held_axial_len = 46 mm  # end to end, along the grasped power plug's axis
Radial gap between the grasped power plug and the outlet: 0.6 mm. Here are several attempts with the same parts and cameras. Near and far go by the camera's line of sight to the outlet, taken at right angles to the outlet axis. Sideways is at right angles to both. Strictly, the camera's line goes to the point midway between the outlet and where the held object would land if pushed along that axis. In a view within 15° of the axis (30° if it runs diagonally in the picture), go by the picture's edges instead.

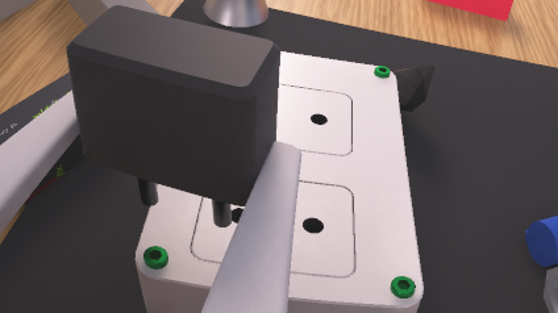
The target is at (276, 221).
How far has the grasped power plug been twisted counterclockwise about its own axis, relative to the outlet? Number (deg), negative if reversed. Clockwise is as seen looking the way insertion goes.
-10
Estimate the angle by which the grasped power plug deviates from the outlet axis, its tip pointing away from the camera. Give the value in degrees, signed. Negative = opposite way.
-1
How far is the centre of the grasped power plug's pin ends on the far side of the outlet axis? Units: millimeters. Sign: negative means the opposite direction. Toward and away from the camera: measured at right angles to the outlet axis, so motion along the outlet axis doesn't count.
-5.7
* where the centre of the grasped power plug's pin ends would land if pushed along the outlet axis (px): (187, 233)

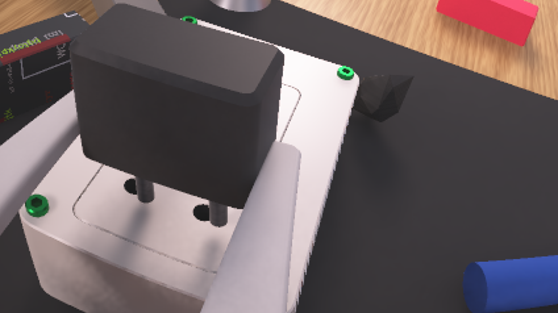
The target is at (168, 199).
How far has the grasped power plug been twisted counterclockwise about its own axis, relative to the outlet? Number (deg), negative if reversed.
0
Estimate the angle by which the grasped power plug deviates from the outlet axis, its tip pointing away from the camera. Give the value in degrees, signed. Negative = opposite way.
-1
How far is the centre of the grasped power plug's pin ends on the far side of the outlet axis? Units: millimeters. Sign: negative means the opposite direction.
-5.0
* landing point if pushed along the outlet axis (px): (181, 215)

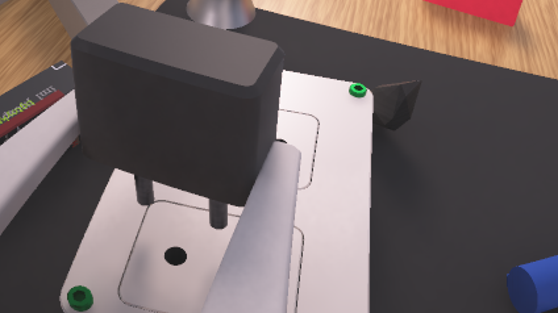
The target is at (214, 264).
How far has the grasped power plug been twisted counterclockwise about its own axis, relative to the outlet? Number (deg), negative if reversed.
-7
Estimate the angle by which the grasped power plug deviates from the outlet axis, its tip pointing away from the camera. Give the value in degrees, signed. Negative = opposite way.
-5
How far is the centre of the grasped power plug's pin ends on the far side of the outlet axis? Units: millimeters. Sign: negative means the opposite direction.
10.2
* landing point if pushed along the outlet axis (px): (183, 230)

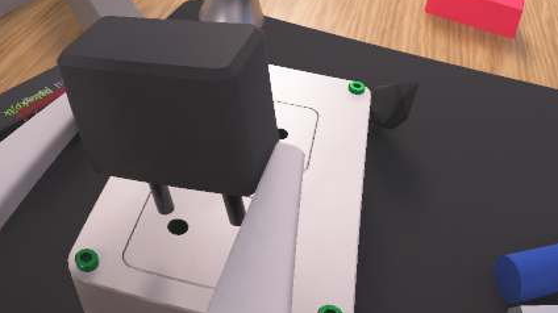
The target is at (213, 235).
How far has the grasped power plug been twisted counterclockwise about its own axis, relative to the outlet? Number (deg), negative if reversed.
-5
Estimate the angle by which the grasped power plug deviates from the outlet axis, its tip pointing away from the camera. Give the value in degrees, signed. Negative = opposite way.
-5
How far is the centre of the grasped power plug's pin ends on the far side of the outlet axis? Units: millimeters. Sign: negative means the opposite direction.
-3.3
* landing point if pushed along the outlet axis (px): (203, 245)

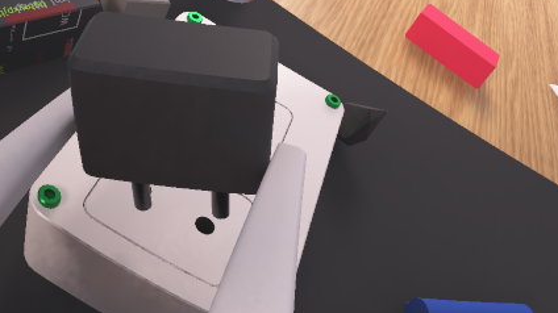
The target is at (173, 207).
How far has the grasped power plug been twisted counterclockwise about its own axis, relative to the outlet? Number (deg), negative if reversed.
15
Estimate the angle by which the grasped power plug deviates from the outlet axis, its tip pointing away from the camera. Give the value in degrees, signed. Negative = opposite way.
-1
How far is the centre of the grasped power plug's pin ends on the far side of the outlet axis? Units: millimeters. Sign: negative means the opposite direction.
-8.3
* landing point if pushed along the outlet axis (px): (170, 234)

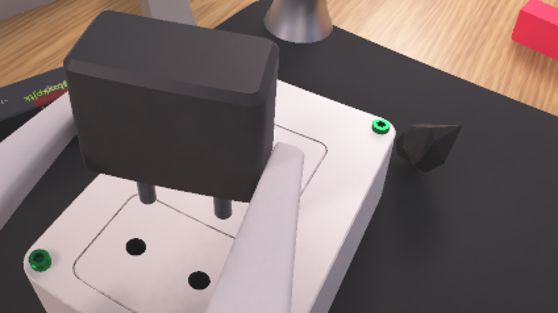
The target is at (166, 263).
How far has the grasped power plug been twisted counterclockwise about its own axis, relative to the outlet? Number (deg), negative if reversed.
18
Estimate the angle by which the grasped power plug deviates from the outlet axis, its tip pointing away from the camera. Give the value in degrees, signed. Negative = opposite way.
0
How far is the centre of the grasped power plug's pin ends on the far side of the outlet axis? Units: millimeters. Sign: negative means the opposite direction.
6.5
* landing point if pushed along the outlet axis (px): (189, 240)

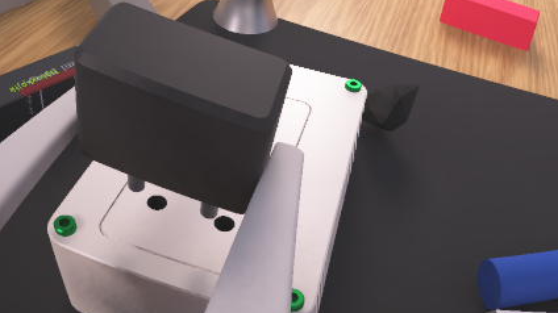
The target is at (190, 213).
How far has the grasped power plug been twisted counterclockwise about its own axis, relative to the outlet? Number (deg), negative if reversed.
3
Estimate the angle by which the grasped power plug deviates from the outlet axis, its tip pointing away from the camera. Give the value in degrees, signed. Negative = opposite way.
9
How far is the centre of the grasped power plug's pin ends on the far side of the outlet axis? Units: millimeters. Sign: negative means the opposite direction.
-4.3
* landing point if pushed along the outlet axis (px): (174, 226)

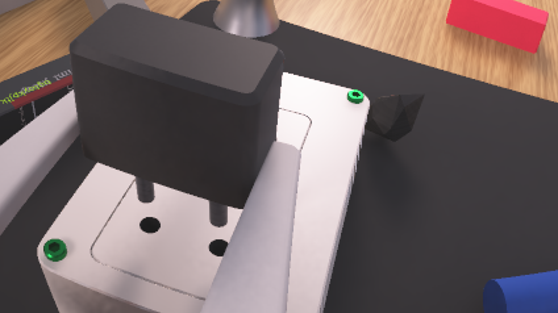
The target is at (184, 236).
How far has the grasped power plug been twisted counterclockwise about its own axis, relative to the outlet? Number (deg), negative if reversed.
0
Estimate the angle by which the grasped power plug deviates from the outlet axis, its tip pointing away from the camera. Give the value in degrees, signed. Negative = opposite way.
0
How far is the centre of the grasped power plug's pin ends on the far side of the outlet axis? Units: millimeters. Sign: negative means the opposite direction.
0.0
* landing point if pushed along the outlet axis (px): (184, 236)
